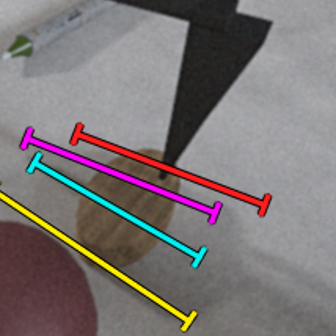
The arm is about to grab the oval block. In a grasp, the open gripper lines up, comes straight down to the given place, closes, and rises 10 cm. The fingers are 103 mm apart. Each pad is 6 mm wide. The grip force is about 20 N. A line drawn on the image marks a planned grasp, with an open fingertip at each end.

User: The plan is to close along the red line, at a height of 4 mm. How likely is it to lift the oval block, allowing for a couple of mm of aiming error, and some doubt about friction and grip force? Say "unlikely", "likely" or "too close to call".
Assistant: unlikely
